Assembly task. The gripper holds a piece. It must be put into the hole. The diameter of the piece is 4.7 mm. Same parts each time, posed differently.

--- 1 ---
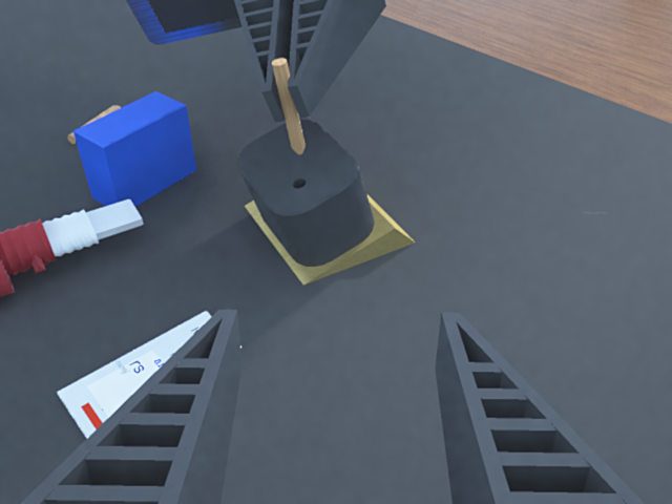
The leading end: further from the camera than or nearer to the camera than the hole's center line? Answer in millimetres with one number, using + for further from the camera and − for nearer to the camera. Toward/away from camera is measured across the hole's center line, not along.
1.0
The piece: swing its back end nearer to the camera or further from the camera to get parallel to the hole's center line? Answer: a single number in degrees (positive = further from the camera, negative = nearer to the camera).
-4.9
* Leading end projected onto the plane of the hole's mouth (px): [309, 177]

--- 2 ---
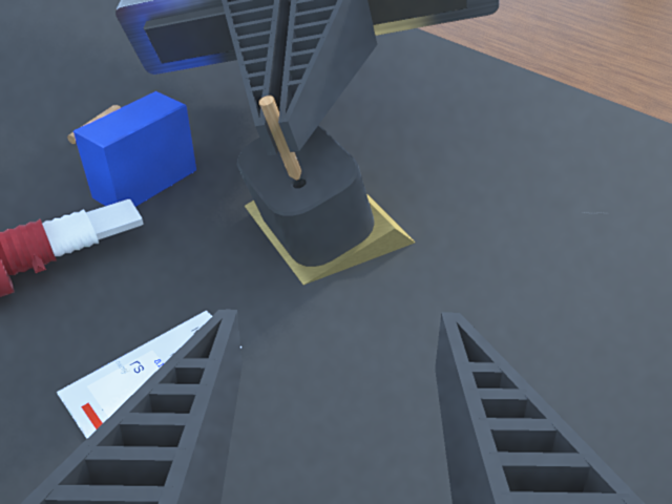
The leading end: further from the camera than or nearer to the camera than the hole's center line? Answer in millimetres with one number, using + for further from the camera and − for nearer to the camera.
0.0
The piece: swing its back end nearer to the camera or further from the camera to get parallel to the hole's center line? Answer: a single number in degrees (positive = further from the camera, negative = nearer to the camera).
0.0
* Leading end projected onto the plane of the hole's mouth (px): [299, 182]

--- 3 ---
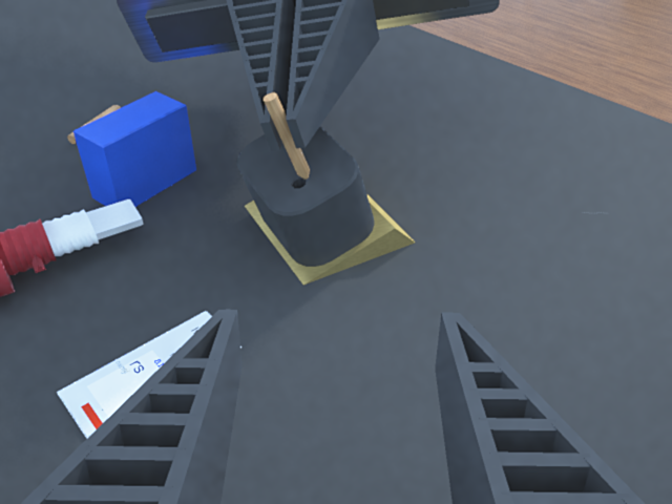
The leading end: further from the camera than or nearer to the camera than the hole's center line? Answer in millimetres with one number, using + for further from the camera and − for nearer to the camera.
0.9
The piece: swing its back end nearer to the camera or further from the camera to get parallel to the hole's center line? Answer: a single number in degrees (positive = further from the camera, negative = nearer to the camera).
-6.1
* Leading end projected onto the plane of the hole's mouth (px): [306, 178]

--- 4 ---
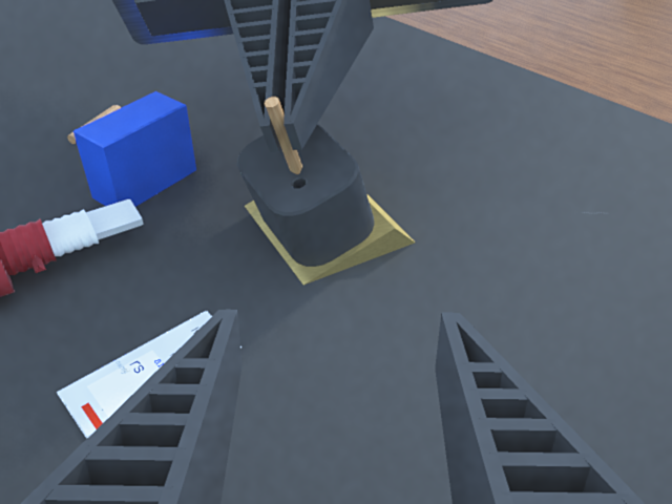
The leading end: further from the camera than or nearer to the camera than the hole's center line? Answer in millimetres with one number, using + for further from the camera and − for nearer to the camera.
5.0
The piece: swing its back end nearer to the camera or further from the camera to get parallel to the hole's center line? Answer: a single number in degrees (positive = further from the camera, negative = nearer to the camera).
6.1
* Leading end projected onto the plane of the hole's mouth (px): [298, 173]

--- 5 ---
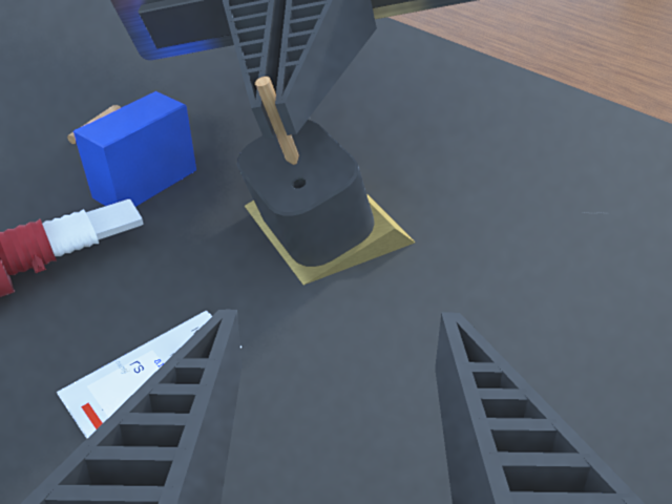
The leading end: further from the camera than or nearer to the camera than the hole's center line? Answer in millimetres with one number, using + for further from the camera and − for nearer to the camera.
-0.4
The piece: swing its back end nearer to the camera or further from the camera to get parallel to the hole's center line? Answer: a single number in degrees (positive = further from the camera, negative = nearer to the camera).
0.0
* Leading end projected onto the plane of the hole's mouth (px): [302, 182]

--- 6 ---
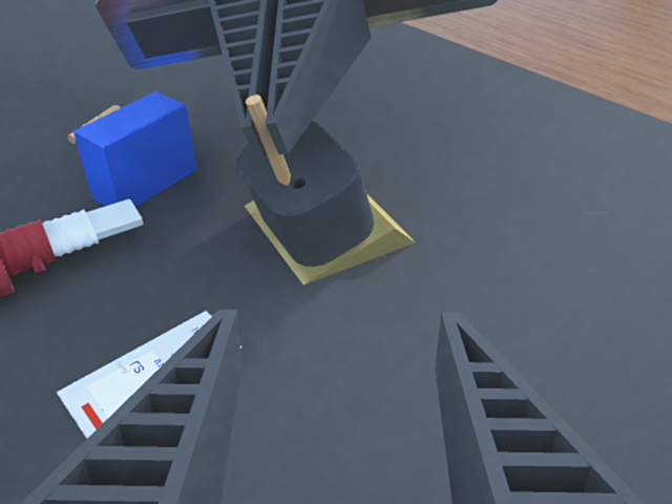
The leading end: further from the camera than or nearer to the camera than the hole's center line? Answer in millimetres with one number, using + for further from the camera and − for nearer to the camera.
-9.7
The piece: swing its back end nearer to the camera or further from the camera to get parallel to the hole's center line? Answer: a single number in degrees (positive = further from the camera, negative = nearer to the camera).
-1.6
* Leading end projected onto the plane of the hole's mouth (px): [295, 204]

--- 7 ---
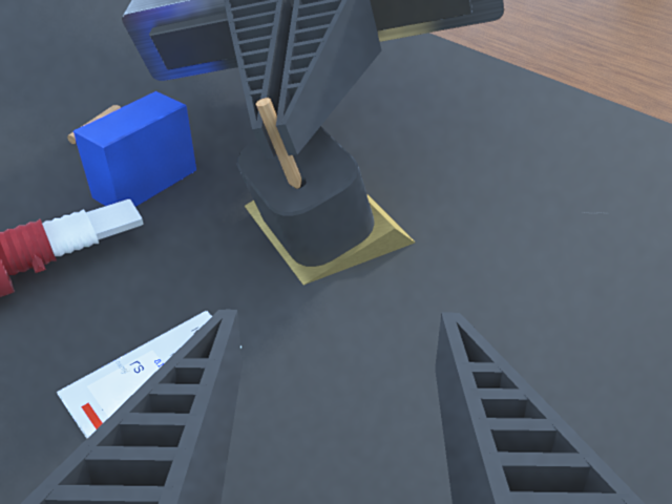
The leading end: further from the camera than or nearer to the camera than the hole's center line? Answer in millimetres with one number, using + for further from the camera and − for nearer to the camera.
-4.6
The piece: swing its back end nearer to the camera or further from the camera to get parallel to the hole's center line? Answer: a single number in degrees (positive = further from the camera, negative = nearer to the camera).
-8.2
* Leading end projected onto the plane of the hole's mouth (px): [299, 191]

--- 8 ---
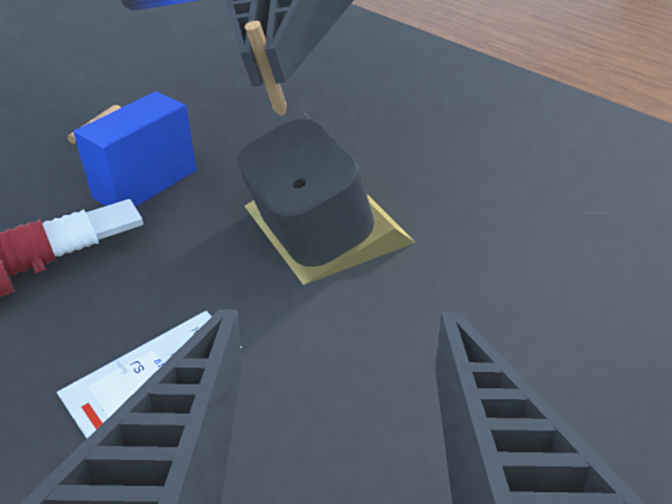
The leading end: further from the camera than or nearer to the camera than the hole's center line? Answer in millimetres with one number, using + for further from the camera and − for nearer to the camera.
8.9
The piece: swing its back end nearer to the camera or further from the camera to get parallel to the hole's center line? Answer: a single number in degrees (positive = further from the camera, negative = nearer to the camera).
2.0
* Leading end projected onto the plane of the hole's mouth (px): [301, 164]
